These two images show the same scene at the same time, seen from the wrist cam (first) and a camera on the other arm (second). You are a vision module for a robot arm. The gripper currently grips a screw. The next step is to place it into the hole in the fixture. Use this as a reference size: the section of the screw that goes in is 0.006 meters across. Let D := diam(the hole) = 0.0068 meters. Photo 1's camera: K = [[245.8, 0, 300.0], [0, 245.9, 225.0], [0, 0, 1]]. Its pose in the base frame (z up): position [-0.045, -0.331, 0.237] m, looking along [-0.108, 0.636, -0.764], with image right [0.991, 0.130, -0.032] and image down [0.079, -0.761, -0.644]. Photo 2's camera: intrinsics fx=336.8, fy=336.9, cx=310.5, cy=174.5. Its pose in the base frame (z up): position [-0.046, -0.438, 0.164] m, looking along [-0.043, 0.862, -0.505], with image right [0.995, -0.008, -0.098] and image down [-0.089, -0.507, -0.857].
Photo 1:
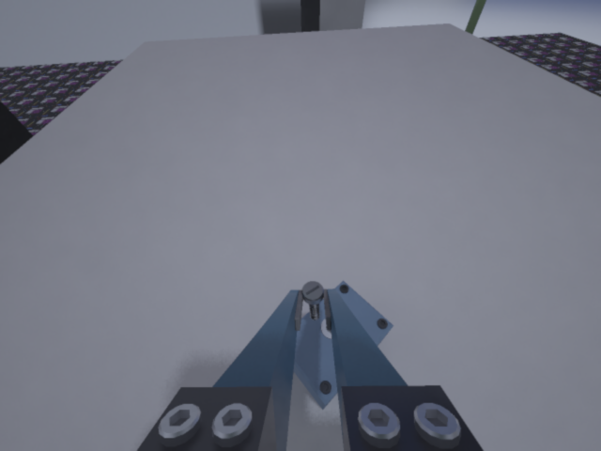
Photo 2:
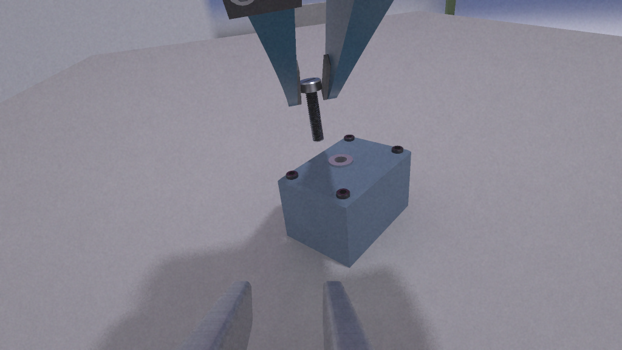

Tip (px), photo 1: (314, 315)
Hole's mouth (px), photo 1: (331, 327)
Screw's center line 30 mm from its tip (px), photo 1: (312, 291)
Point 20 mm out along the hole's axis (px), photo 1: (333, 315)
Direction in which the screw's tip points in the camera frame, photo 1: [0.08, 0.68, 0.73]
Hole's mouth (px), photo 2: (340, 159)
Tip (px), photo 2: (318, 139)
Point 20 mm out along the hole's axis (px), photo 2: (338, 124)
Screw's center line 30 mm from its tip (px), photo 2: (309, 82)
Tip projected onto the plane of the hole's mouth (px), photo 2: (320, 159)
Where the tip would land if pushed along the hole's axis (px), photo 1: (314, 322)
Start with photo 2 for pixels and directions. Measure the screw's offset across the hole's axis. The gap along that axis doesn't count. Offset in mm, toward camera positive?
-2 mm
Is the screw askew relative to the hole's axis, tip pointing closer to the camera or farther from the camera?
Closer
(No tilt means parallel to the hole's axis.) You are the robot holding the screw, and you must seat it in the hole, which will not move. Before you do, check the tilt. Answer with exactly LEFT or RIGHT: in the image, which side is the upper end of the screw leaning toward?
LEFT
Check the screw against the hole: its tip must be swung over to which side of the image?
Left
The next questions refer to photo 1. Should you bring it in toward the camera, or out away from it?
In toward the camera
